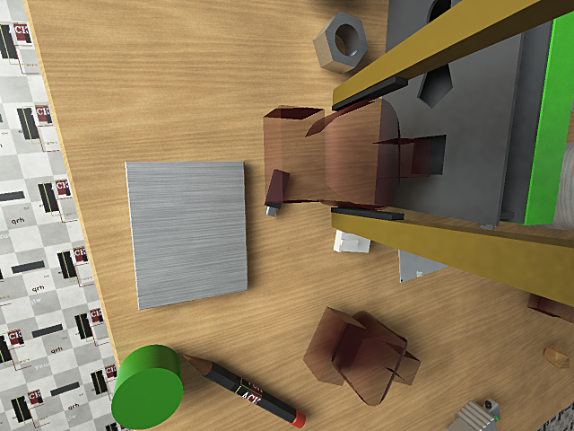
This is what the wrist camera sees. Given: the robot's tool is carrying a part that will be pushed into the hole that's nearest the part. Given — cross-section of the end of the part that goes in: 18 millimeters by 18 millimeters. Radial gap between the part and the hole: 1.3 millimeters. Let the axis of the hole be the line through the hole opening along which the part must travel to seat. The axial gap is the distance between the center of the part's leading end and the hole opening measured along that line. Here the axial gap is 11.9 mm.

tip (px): (416, 159)
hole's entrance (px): (427, 155)
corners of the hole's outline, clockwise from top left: (414, 137), (446, 134), (442, 174), (411, 173)
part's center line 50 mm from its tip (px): (335, 158)
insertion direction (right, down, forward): [0.92, -0.03, 0.39]
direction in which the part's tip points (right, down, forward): [0.92, -0.05, 0.39]
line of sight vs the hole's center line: 41°
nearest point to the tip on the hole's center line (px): (411, 154)
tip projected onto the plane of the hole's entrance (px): (432, 160)
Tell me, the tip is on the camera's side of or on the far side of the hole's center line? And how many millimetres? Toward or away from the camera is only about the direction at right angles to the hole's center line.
camera's side, 4 mm
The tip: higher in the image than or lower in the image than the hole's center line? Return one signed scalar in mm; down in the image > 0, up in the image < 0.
3
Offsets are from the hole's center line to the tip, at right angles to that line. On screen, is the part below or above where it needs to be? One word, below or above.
below
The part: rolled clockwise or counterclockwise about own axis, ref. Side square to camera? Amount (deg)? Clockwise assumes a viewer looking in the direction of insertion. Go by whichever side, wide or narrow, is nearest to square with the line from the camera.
counterclockwise, 6°
